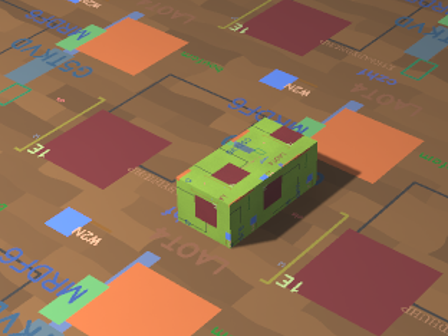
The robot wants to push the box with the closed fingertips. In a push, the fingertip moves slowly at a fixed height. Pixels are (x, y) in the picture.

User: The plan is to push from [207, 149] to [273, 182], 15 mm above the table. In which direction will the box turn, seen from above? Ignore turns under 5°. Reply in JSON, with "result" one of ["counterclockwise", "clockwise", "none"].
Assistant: {"result": "clockwise"}
